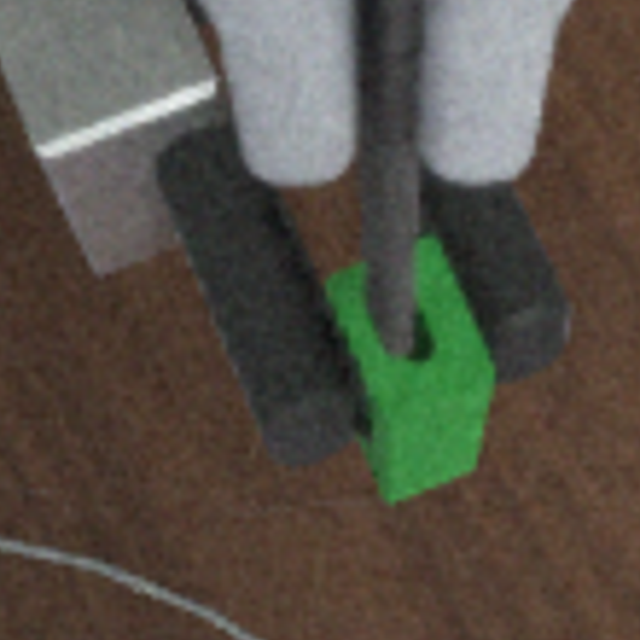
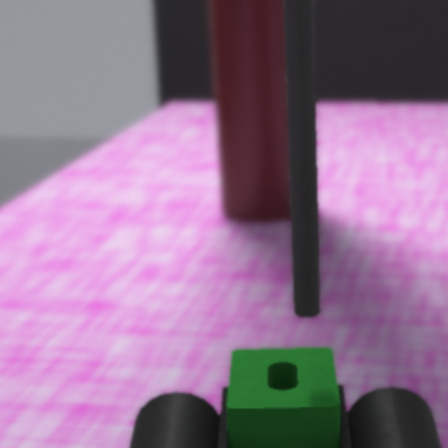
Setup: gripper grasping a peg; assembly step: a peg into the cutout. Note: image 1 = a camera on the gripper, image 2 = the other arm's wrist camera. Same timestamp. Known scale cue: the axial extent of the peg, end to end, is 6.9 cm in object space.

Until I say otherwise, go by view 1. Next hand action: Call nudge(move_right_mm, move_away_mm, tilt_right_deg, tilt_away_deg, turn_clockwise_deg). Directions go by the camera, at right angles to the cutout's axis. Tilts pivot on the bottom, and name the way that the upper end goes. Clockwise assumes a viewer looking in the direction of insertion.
nudge(2.2, 2.4, 0, -2, 0)

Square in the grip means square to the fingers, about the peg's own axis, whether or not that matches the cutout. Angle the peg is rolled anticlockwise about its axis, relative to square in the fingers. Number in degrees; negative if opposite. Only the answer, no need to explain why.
22

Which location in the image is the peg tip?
x=388, y=324

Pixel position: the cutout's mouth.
x=410, y=327

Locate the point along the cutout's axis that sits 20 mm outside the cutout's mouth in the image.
x=413, y=255

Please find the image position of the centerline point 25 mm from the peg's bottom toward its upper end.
x=388, y=214

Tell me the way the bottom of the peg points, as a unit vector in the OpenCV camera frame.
[0.02, 0.22, 0.98]

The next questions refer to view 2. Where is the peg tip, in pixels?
x=306, y=306

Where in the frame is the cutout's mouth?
x=282, y=375

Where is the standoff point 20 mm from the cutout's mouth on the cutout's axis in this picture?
x=278, y=209

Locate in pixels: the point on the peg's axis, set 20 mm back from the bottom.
x=302, y=135

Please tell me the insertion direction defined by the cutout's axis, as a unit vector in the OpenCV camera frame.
[0.03, 0.95, 0.32]

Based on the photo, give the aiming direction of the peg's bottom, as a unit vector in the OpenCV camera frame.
[0.04, 0.94, 0.35]

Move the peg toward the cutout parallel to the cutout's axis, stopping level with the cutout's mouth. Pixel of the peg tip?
x=307, y=370

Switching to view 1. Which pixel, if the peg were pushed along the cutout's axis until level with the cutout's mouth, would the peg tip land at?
x=388, y=349

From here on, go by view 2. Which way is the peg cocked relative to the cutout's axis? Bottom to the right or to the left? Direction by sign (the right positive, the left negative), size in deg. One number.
1
